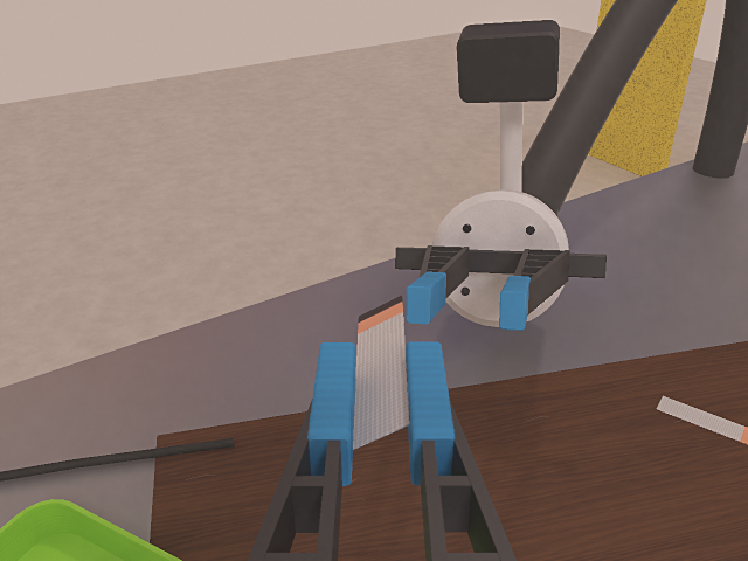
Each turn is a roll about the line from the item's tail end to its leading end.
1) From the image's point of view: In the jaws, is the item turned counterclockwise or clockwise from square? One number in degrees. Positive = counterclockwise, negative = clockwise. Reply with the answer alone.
30
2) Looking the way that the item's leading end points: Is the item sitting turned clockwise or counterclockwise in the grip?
counterclockwise
